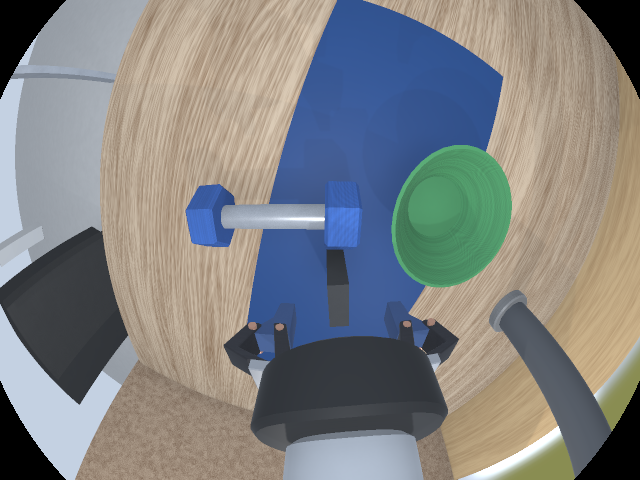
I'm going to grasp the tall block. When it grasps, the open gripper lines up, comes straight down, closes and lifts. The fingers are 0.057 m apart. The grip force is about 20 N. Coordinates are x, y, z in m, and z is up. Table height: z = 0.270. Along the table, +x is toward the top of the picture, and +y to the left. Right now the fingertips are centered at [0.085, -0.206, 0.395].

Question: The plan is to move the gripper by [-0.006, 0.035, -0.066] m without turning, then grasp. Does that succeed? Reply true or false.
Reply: false
